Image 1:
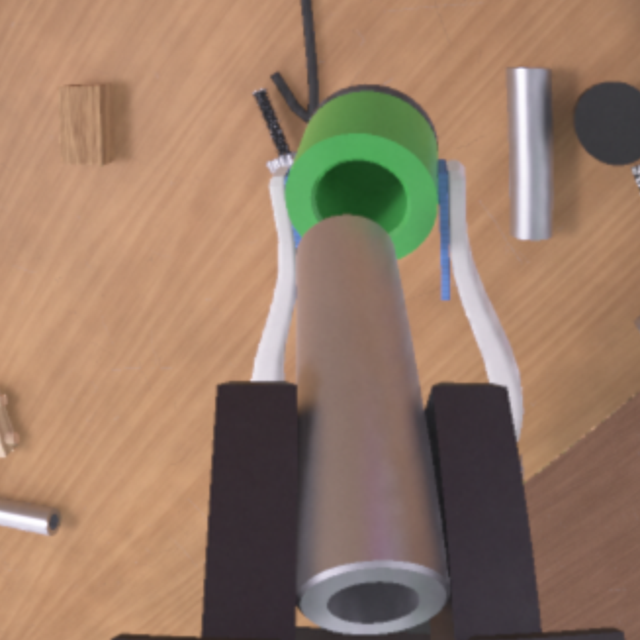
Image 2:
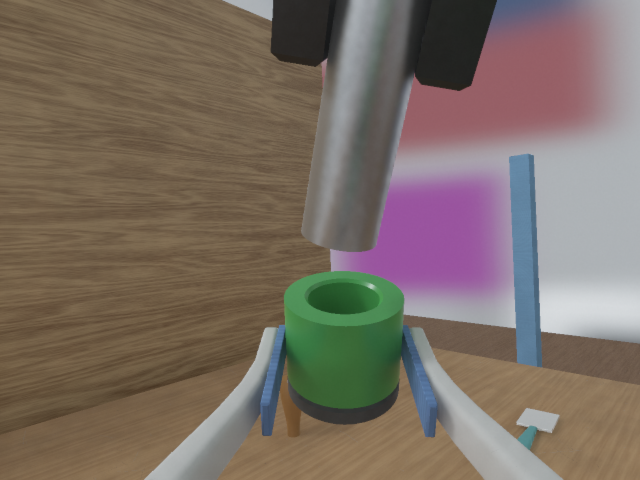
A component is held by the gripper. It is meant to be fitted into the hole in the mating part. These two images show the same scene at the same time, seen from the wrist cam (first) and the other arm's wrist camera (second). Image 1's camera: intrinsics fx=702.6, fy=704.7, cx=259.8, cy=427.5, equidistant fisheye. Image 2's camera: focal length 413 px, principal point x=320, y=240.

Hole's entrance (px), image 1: x=360, y=203
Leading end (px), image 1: x=345, y=257
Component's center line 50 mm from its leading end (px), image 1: x=363, y=452
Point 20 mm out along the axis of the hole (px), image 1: x=351, y=253
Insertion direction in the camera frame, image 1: [0.20, -0.74, 0.64]
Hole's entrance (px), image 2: x=343, y=294
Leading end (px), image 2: x=338, y=236
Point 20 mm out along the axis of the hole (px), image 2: x=344, y=227
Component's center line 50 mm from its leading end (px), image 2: x=378, y=26
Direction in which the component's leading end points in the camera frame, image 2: [-0.16, 0.92, 0.35]
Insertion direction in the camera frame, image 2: [0.01, 0.94, 0.33]
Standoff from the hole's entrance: 18.1 mm
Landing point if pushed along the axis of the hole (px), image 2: x=338, y=298
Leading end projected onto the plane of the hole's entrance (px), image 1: x=354, y=211
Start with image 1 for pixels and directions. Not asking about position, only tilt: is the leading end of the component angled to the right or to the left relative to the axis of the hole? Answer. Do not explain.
Left
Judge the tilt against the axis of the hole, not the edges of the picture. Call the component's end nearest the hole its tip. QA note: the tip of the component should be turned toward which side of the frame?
Right
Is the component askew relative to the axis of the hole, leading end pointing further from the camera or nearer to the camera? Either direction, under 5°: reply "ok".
ok
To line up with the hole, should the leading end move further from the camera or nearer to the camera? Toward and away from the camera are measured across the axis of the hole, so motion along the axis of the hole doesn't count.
Nearer
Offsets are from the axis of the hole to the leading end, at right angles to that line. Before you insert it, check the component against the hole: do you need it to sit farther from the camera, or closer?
Closer
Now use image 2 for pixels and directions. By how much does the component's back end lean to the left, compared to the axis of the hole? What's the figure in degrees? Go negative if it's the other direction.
-10
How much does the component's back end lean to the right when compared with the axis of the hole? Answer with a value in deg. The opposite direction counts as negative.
10
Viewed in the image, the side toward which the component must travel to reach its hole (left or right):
Right
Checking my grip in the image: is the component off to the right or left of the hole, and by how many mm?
Left, 1.4 mm
